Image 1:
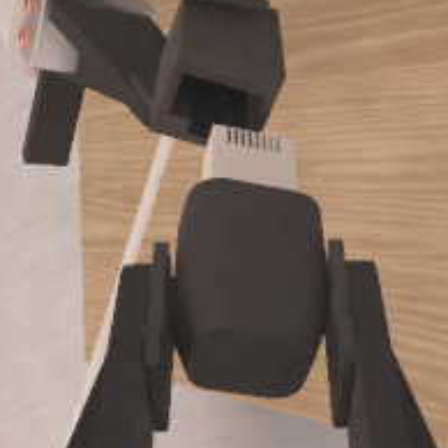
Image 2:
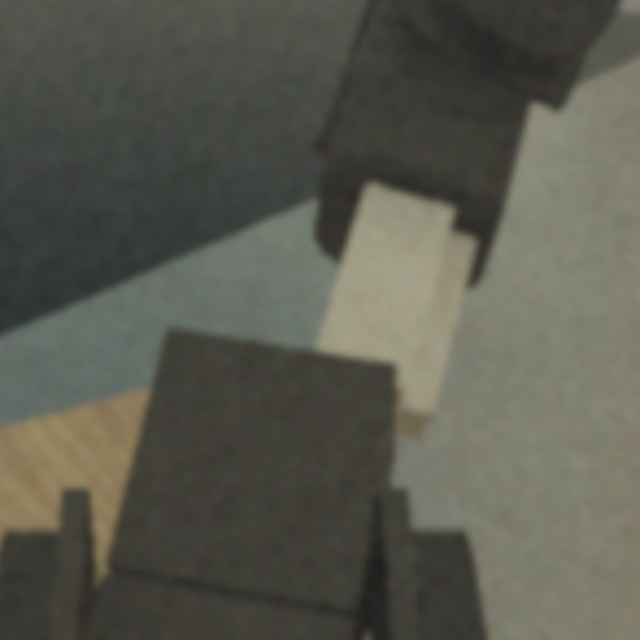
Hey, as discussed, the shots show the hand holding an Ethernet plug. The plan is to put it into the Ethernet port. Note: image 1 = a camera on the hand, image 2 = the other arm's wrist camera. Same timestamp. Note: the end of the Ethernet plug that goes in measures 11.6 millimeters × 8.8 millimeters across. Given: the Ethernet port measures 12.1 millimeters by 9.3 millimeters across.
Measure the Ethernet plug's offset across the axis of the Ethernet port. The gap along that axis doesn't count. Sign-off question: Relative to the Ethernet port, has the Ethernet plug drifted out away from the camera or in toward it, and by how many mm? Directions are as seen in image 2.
Out away from the camera, 5.7 mm
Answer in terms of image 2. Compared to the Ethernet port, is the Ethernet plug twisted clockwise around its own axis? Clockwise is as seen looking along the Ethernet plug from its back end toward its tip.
no
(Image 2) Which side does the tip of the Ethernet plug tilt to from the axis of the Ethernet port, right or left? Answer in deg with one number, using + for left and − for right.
5
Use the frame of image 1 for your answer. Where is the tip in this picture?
[247, 148]
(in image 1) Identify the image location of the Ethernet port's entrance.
[216, 105]
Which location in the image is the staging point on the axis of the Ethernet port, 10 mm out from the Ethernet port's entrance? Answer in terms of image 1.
[215, 144]
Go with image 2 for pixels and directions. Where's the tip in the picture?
[351, 408]
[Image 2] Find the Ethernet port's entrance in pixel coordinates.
[287, 393]
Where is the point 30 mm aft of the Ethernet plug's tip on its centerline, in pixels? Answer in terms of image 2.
[446, 78]
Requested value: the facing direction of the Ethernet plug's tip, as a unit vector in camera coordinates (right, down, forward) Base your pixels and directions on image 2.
[-0.29, 0.81, -0.52]
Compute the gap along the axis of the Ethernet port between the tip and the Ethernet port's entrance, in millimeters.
2.4 mm
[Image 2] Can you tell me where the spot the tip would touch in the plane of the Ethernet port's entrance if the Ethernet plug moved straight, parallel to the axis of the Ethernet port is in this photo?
[345, 439]
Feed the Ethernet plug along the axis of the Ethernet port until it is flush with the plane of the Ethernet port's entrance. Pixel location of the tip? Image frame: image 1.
[247, 139]
